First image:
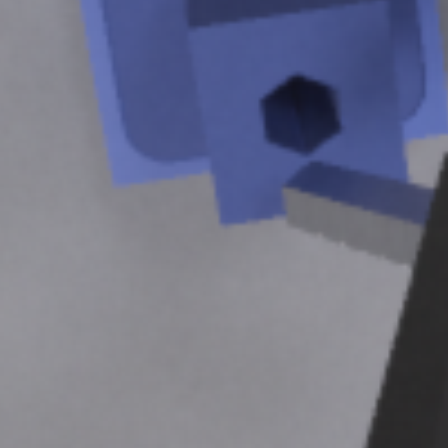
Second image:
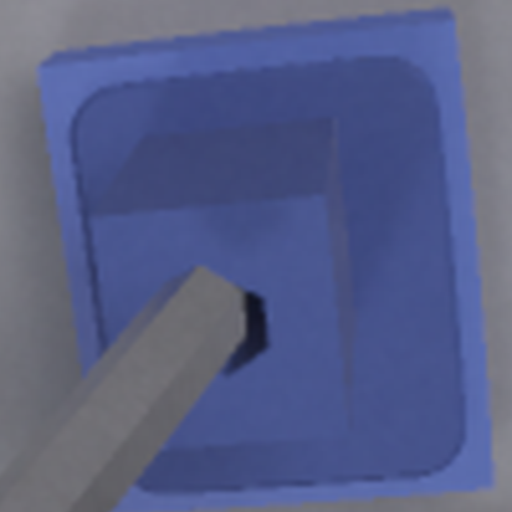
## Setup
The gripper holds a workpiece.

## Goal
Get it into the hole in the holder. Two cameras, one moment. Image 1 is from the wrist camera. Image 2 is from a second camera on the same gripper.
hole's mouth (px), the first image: (301, 114)
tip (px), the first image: (316, 199)
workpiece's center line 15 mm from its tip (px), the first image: (375, 216)
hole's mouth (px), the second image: (221, 327)
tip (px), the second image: (205, 307)
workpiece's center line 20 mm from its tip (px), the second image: (108, 429)
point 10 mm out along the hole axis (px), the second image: (211, 360)
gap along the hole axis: 11.8 mm
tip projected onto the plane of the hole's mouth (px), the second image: (217, 271)
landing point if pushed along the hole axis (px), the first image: (306, 160)
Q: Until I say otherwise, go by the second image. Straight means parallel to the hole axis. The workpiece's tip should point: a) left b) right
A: a
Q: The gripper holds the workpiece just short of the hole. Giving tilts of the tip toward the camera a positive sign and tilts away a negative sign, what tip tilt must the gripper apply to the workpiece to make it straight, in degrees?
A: -18°
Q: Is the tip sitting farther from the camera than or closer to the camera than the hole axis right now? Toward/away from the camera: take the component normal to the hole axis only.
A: closer
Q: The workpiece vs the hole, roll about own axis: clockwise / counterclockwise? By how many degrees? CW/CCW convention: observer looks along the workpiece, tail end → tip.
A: 3 degrees clockwise
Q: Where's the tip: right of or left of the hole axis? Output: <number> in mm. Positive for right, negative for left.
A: -1.9
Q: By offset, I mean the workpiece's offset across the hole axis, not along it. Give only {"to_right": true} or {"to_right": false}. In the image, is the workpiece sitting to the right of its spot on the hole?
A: {"to_right": false}
